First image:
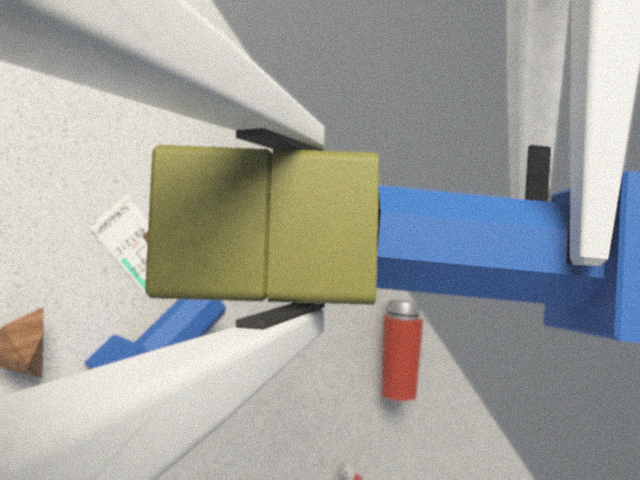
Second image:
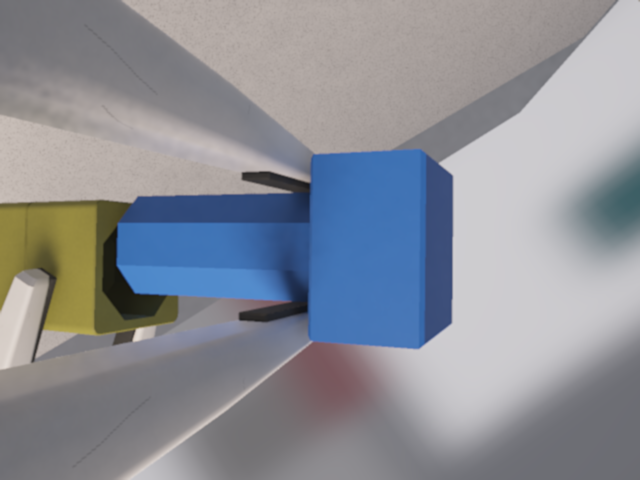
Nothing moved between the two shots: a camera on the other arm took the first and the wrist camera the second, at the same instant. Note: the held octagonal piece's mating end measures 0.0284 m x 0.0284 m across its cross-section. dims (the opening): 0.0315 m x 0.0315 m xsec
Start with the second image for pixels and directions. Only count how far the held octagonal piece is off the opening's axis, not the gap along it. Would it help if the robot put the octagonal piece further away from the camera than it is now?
No

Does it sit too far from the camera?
Yes.

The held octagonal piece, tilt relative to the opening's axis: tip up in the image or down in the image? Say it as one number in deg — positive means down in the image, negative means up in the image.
0

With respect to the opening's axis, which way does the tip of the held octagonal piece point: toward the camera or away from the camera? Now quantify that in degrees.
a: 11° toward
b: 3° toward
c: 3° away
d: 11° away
b
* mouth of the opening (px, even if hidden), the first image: (367, 232)
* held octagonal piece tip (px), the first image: (371, 237)
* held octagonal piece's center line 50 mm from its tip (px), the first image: (543, 253)
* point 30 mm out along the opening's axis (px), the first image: (475, 236)
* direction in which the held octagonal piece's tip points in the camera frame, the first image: [-1.00, -0.09, -0.03]
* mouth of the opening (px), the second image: (141, 266)
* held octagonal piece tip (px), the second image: (149, 244)
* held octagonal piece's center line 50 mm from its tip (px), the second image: (302, 246)
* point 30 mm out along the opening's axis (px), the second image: (225, 268)
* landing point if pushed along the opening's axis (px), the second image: (143, 244)
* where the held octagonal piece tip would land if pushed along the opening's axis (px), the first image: (363, 237)

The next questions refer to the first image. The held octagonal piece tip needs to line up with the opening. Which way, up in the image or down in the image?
up

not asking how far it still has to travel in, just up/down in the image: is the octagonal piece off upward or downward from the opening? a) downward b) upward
a
